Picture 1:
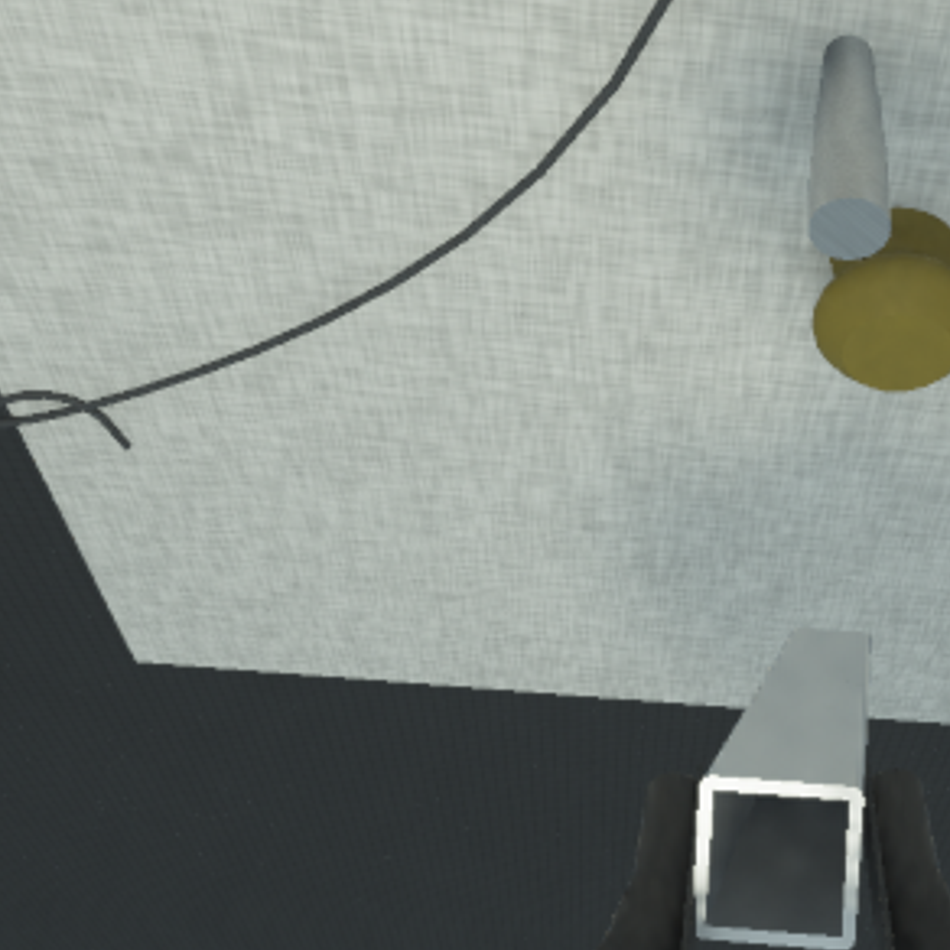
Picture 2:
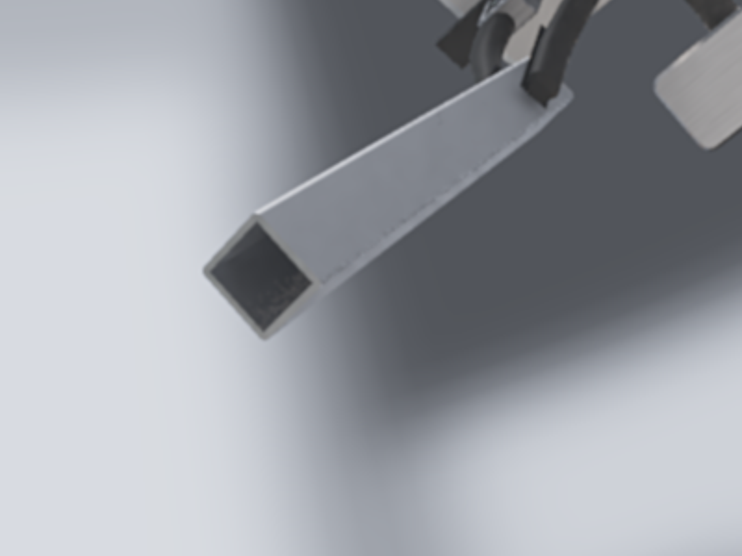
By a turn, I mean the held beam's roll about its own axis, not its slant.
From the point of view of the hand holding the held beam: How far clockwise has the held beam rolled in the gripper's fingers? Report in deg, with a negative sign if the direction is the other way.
+5
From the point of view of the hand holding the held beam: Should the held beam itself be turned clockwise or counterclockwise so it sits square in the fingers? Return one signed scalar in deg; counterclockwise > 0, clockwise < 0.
+5
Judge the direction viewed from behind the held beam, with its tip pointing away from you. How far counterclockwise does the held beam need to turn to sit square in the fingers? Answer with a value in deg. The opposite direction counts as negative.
+5
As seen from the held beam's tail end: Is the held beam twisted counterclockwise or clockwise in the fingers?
clockwise
